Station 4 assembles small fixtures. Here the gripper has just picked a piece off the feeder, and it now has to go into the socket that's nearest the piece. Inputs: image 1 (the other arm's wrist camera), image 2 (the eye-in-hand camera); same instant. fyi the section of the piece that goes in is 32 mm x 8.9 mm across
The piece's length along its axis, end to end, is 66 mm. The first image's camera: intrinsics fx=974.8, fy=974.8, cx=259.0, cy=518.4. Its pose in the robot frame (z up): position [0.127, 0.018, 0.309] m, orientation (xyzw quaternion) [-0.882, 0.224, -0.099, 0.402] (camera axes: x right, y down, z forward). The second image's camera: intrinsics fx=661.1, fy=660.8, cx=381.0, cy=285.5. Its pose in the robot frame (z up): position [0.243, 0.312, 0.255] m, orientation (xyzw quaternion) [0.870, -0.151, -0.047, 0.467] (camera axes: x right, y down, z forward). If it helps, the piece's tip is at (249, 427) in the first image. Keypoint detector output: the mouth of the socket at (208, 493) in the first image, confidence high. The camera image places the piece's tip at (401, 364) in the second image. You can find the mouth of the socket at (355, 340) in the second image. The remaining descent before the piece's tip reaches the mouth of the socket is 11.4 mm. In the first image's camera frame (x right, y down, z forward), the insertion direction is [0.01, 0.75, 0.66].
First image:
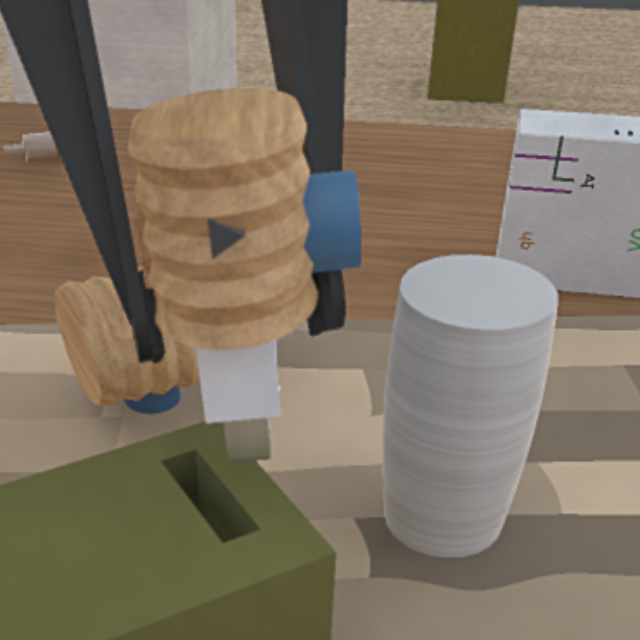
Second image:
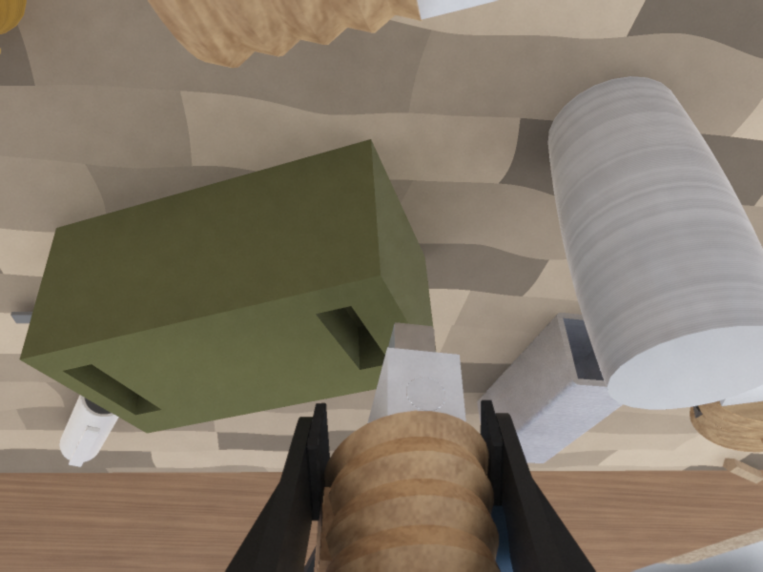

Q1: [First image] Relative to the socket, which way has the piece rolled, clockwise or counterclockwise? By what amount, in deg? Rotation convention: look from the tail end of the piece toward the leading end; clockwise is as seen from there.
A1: clockwise, 27.0°

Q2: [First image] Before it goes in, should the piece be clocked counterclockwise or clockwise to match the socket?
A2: counterclockwise

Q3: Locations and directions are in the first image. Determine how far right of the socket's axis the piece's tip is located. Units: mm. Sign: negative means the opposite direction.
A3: 9.6

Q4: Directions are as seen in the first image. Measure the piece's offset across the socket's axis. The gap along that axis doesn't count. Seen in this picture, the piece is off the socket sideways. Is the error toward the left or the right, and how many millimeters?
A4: Toward the right, 9.6 mm

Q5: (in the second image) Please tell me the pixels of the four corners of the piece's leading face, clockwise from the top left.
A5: (394, 322), (432, 326), (407, 401), (374, 398)

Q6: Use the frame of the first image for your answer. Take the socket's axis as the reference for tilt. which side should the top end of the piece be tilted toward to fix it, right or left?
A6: right

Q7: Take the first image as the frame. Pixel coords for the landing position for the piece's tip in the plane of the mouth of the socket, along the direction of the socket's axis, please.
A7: (250, 468)

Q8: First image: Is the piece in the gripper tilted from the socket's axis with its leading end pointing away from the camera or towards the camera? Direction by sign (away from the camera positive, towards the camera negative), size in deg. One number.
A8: -8.7

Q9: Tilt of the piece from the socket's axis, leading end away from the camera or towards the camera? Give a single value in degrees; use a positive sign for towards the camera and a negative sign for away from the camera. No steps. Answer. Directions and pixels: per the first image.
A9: 8.7

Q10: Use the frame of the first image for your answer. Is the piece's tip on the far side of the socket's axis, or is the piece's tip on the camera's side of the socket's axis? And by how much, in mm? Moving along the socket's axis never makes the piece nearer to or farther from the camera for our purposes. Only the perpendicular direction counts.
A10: far side, 8.7 mm

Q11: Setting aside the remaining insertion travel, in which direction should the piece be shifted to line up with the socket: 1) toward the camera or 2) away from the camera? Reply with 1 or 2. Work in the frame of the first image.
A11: 1

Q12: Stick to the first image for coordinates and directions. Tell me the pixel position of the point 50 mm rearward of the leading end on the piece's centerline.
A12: (224, 198)

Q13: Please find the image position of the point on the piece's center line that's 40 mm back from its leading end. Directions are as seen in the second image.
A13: (405, 527)

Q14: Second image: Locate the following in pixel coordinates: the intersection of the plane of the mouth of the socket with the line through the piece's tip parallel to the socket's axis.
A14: (398, 323)

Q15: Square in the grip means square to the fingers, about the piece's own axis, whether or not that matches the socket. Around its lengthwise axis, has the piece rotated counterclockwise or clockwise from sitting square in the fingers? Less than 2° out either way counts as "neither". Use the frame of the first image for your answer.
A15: clockwise

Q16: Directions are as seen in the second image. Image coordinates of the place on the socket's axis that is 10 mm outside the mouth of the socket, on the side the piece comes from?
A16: (357, 375)

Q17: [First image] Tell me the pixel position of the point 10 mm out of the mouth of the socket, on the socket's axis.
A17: (206, 457)
